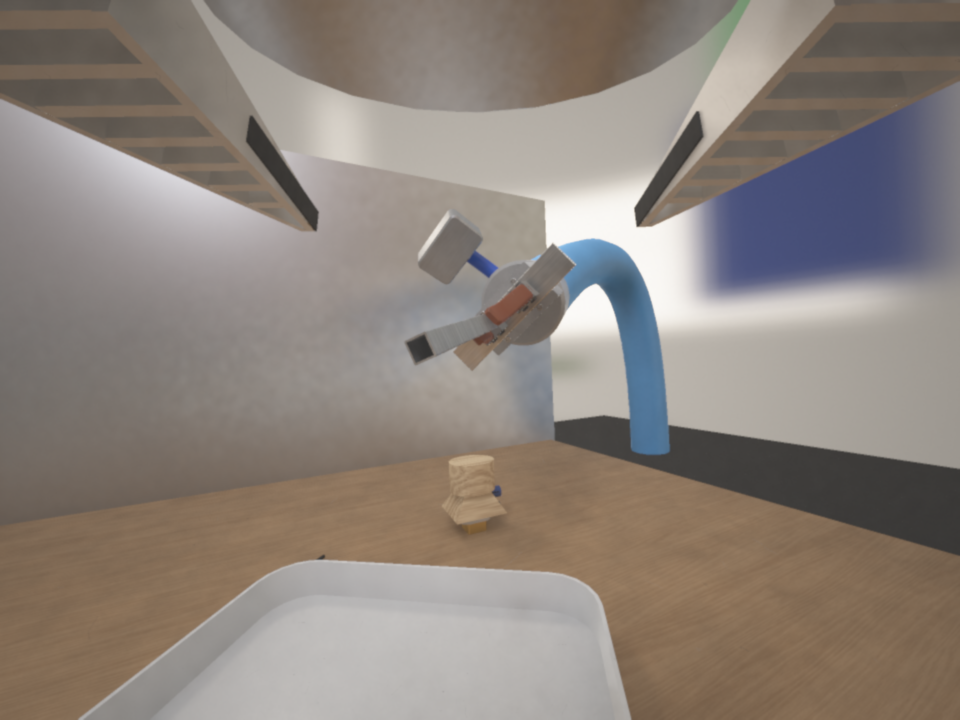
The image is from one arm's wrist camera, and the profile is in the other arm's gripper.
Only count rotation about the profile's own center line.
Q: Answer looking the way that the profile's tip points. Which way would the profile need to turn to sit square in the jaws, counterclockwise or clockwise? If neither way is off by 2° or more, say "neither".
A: Clockwise
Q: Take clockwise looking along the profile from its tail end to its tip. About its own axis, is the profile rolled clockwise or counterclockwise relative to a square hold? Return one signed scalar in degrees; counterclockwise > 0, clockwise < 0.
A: 21
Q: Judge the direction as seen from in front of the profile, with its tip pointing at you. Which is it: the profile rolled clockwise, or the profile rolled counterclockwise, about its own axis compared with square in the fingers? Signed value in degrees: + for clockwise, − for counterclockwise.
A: 21
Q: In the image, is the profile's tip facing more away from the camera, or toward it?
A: Toward
